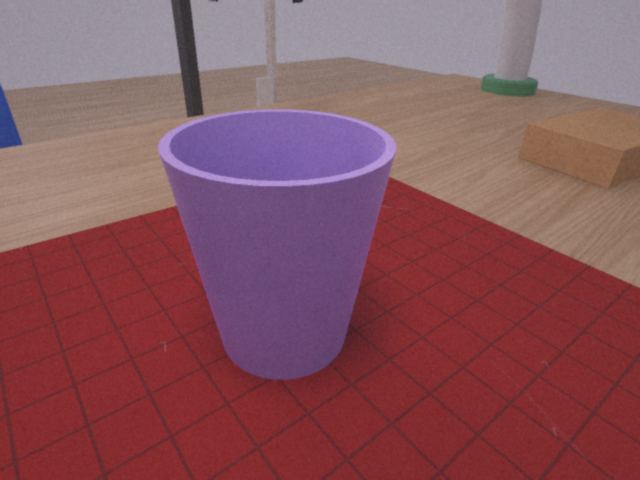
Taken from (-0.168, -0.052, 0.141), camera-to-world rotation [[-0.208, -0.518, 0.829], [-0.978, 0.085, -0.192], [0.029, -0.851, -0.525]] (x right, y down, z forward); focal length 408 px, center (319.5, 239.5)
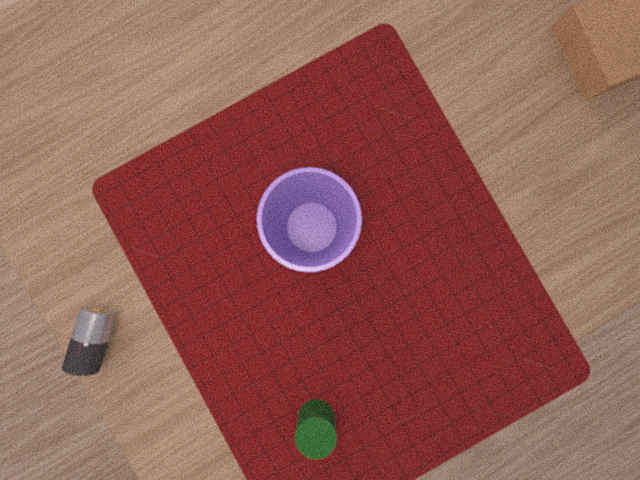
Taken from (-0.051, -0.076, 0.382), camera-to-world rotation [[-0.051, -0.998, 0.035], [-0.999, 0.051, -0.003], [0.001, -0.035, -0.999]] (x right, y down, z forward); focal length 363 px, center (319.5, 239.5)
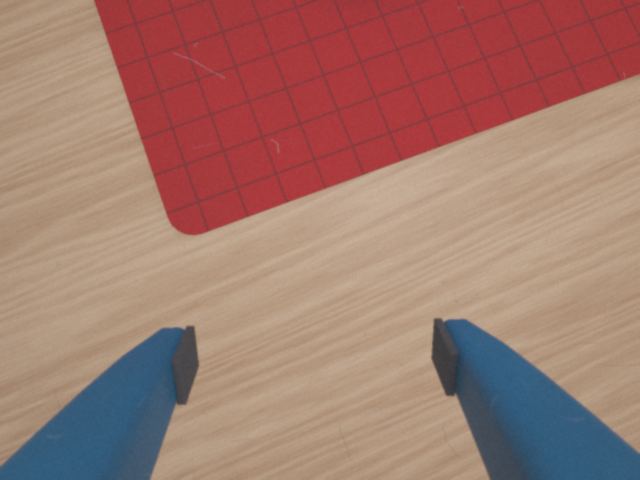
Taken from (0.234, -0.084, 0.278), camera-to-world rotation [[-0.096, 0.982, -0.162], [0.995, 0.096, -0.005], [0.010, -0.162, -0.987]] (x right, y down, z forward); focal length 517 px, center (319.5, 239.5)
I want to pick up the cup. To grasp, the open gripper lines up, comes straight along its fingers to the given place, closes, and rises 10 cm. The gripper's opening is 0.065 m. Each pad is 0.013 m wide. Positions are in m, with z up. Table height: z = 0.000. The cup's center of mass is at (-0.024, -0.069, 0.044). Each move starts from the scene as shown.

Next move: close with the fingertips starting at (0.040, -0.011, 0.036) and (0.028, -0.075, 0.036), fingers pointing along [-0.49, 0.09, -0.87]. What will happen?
The fingers miss it, and close on air.

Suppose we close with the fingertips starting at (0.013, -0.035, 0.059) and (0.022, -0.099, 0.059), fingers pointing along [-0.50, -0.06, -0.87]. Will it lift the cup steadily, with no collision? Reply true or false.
false
